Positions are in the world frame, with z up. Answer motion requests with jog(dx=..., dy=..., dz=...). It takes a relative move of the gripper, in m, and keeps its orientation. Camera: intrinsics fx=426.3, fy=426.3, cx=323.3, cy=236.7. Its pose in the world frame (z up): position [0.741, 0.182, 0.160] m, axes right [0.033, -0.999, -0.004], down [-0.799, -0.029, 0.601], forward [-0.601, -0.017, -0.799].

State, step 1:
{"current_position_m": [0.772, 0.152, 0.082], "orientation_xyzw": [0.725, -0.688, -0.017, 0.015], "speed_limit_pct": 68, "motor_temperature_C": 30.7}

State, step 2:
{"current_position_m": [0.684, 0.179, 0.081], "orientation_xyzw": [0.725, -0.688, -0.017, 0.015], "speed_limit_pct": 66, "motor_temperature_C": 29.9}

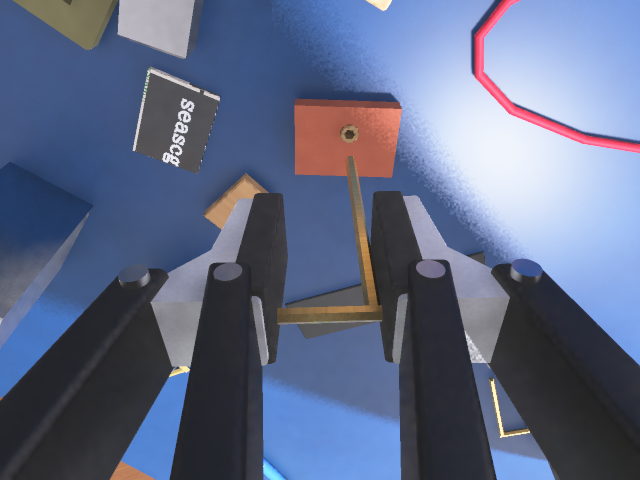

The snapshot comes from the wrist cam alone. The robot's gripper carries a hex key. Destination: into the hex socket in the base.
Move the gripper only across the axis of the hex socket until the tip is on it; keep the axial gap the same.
jog(dx=0.000, dy=-0.001, dz=0.000)
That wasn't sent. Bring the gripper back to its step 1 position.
jog(dx=0.088, dy=-0.027, dz=0.001)
